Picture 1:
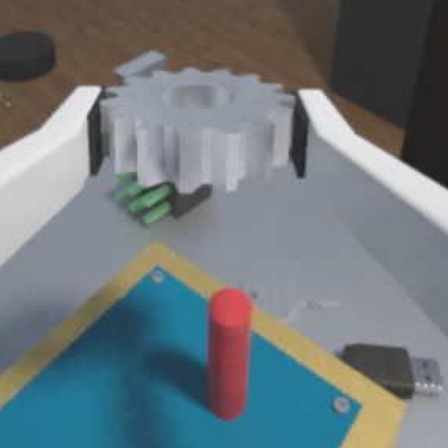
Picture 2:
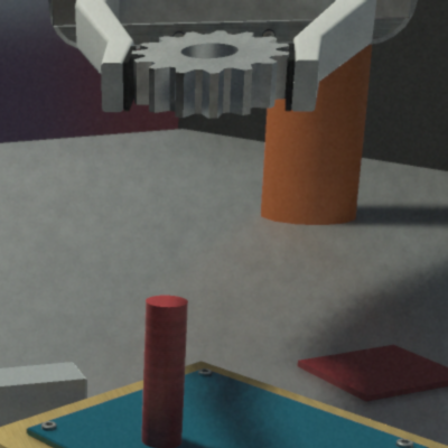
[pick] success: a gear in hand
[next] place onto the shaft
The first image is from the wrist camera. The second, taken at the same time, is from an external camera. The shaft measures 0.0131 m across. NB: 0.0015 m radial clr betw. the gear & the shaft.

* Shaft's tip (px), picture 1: [230, 306]
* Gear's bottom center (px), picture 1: [197, 146]
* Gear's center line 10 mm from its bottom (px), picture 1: [198, 106]
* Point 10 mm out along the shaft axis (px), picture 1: [231, 283]
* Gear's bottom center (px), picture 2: [208, 93]
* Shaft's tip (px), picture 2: [166, 301]
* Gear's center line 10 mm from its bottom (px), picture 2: [209, 59]
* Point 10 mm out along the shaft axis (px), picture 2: [167, 270]
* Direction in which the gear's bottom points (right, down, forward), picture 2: [0.08, 0.85, 0.52]
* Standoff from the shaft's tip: 62.9 mm
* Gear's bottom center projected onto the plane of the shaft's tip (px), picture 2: [198, 298]
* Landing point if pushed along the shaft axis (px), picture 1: [198, 319]
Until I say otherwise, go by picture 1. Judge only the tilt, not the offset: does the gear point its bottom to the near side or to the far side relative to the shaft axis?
Near side
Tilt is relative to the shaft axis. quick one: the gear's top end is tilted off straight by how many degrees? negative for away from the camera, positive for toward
-13°
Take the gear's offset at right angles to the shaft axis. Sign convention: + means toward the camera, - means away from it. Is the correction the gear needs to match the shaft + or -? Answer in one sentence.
The correction is -.
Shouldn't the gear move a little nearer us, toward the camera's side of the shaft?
No
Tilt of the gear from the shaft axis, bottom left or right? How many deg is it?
0°
